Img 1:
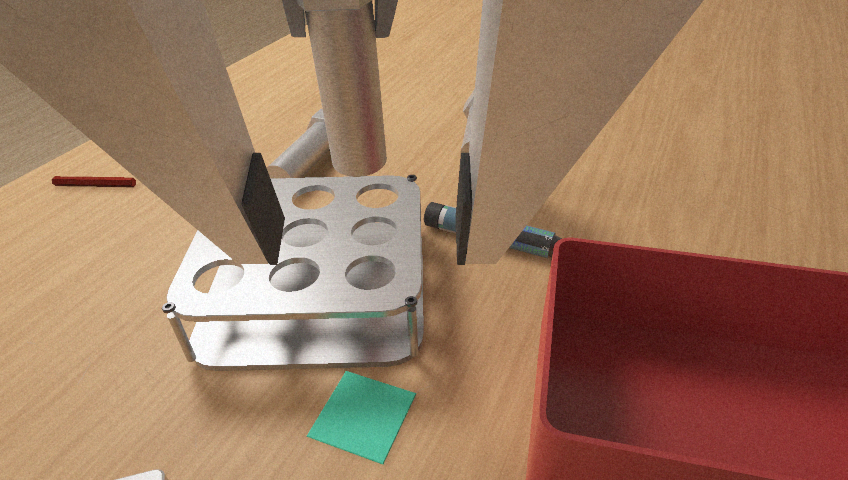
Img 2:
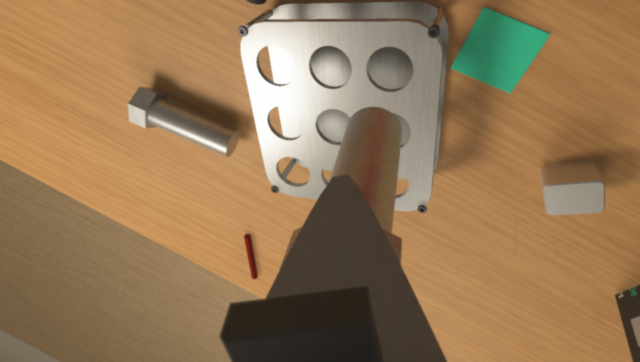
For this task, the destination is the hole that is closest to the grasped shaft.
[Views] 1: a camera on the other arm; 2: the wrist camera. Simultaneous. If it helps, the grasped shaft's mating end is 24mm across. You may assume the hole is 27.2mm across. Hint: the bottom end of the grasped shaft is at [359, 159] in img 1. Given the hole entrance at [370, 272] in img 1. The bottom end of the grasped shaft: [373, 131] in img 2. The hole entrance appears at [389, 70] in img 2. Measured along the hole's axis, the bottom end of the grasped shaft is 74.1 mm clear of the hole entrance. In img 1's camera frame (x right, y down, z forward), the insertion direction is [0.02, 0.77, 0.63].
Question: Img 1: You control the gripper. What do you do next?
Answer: Swing the grasped shaft's rear end 6.5° further from the camera, pivoting on its tip. Shift the grasped shaft 8 mm further from the camera. Then push it straight in.
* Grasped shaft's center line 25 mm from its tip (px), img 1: [352, 110]
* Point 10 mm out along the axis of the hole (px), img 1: [368, 257]
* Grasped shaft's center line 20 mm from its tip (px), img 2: [368, 157]
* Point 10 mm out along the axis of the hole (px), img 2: [386, 76]
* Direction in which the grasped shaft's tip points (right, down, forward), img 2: [0.21, -0.60, 0.78]
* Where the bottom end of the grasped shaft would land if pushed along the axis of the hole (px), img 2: [402, 67]
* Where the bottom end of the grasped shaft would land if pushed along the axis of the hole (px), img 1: [373, 281]

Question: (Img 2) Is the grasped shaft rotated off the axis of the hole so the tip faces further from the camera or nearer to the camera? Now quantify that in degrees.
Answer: 2.4° further
